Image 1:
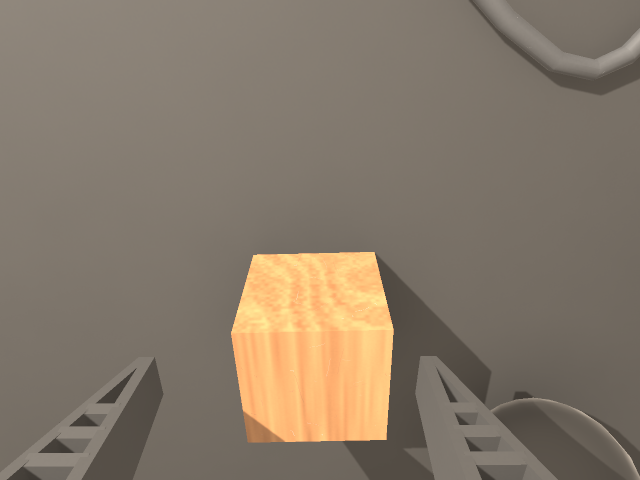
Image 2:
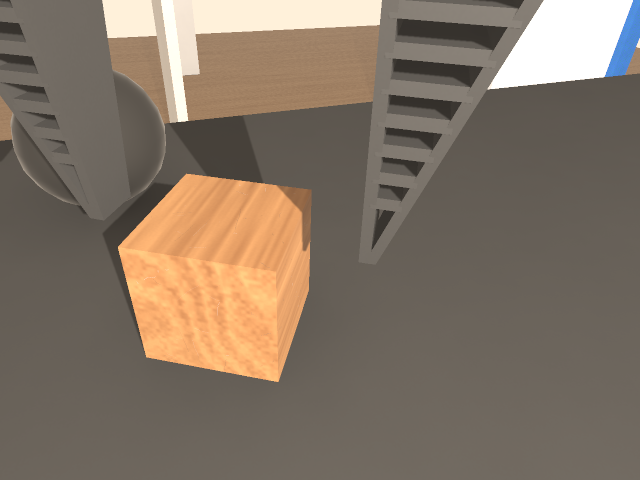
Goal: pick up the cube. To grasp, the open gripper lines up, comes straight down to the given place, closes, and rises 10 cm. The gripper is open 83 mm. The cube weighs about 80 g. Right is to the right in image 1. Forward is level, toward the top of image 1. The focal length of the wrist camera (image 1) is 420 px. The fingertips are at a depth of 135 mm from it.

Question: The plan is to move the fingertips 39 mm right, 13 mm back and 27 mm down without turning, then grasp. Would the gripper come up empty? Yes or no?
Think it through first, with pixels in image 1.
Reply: Open fingertips: (288, 348) and (498, 347)
Their height above the table: 28 mm
Way in: a finger hits the cube at (267, 377).
Answer: Yes

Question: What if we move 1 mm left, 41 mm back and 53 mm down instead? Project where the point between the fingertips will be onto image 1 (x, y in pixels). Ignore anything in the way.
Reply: (296, 357)

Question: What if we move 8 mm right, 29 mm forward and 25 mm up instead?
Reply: (310, 360)

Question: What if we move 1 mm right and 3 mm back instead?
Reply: (292, 381)

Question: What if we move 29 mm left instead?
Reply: (197, 375)

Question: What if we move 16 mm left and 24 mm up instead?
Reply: (222, 442)

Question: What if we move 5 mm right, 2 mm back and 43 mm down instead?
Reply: (306, 303)

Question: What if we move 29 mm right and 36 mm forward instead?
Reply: (387, 281)

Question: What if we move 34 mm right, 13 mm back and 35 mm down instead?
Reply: (377, 335)
